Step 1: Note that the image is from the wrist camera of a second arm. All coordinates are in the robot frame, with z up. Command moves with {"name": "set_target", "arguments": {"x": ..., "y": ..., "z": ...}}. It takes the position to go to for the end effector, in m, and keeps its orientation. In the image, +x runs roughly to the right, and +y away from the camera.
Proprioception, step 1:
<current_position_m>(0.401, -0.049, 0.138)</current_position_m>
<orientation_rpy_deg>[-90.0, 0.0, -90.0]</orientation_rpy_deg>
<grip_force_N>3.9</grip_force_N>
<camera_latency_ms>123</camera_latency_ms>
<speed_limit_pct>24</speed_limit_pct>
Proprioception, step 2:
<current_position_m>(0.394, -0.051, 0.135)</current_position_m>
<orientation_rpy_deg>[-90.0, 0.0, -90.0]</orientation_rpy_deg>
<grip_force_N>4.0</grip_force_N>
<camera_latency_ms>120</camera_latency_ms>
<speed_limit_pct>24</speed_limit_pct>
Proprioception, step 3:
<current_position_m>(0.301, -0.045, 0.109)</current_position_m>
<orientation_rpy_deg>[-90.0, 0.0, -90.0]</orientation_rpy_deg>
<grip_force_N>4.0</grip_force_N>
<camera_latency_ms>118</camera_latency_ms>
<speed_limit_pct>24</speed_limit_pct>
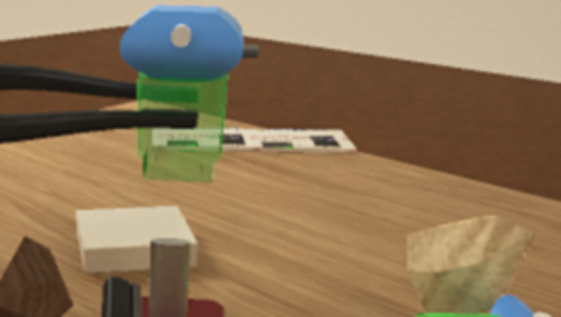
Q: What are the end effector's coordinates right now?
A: (0.301, -0.045, 0.109)
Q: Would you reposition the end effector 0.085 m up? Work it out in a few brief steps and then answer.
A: Now at (0.301, -0.045, 0.109)
Move by (0.000, 0.000, 0.085)
x: 0.301 + 0.000 = 0.301
y: -0.045 + 0.000 = -0.045
z: 0.109 + 0.085 = 0.194
Answer: {"name": "set_target", "arguments": {"x": 0.301, "y": -0.045, "z": 0.194}}
